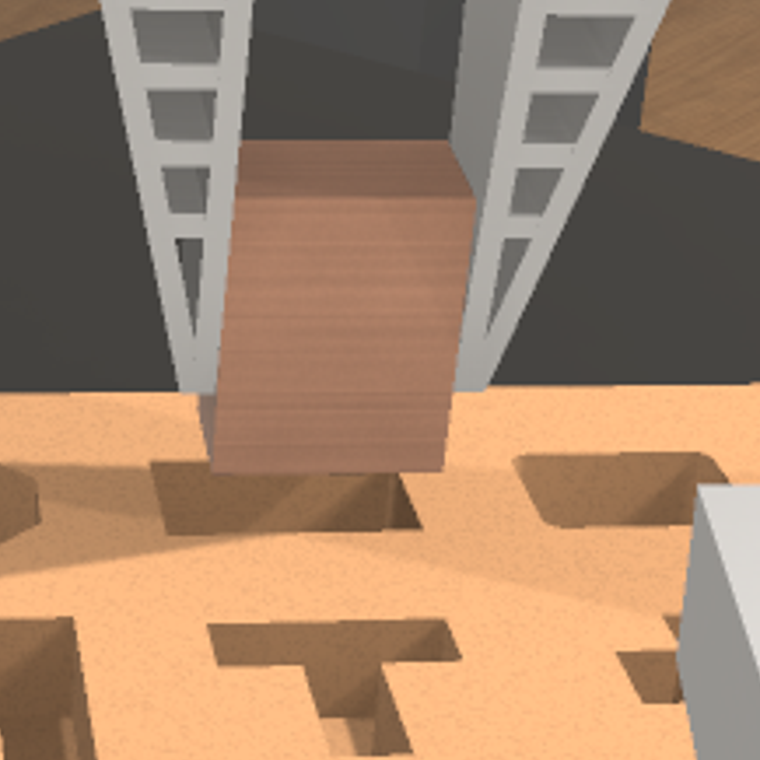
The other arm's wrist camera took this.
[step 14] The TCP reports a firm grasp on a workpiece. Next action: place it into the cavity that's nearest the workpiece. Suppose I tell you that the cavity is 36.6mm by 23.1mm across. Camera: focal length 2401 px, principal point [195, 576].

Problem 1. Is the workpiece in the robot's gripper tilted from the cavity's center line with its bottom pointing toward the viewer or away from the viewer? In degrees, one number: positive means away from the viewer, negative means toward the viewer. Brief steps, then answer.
If it were straight, the workpiece would be seen about 64° from end-on
It's seen about 60° from end-on
Its upper end leans 64 - 60 = 4° toward the viewer, so its bottom points away from the viewer
Final answer: 4
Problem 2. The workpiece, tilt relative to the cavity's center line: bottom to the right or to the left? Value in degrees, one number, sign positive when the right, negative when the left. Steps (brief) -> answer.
Bottom at [317, 440]
30 mm back along its center line: [335, 248]
If it were straight, that would be at [333, 241]
The difference has a component of 2.1 px to the right
At about 7.39 px/mm, that's 2.1 / 7.39 = 0.3 mm
Its upper end leans asin(0.3 / 30) = 1° that way, so its bottom points to the left
Final answer: -1
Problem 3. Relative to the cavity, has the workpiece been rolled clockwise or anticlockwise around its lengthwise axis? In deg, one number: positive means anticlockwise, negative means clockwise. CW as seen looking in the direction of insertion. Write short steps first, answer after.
Across its bottom, its midline runs from [204, 441] to [430, 439]
Matched to the cavity, that would run from [204, 442] to [429, 438]
So it's rolled about 1° clockwise
Final answer: -1
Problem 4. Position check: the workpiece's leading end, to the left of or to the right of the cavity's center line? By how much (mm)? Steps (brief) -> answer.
Bottom at [317, 440], cavity at [283, 495]
Gap along the axis ≈ 9.6 mm
Pushed straight in, it lands at [313, 500]
Its miss has a component of 30.0 px to the right
Scale that way ≈ 6.95 px/mm
Offset = 30.0 / 6.95 = 4.3 mm
Final answer: 4.3 mm right
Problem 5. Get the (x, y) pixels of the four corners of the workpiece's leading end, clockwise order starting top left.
[196, 408], [417, 406], [442, 473], [211, 476]
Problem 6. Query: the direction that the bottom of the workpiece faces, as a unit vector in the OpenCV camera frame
[-0.05, 0.83, 0.55]
